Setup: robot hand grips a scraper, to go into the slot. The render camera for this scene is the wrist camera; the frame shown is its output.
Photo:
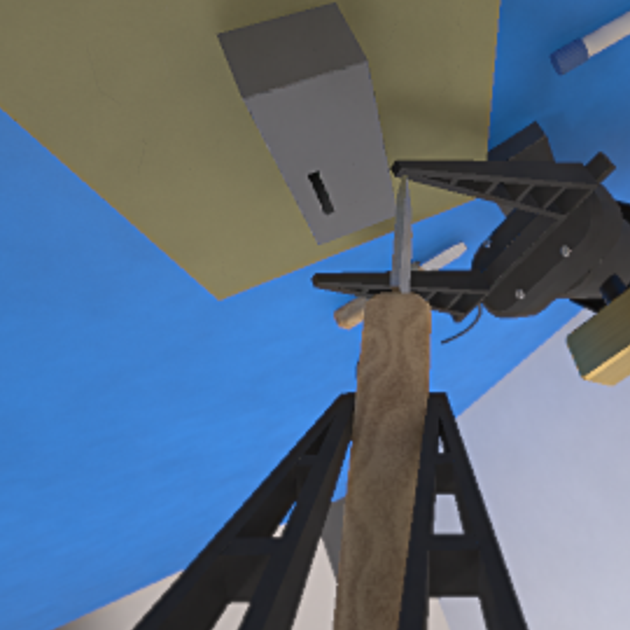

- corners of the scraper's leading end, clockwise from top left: (402, 174), (406, 175), (411, 203), (407, 203)
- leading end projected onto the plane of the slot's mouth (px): (382, 143)

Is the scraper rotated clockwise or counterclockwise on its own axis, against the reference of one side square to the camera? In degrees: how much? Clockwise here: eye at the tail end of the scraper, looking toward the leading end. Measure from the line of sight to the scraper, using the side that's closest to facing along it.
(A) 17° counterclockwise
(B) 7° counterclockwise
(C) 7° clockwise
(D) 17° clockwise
B
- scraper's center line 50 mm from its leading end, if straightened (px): (493, 355)
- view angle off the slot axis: 53°
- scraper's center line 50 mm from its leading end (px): (394, 376)

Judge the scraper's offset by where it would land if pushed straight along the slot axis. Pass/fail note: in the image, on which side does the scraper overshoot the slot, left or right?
Right

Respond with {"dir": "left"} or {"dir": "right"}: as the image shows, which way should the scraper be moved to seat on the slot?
{"dir": "left"}
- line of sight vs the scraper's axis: 54°

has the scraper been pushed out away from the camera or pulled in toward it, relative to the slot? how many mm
pulled in toward the camera, 11 mm
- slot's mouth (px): (322, 194)

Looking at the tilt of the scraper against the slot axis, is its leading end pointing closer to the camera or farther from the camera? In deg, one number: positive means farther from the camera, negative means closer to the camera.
4

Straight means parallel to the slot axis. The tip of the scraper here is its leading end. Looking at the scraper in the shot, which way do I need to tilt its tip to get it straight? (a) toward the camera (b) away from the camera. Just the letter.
a
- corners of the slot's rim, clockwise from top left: (307, 175), (318, 171), (335, 212), (325, 215)
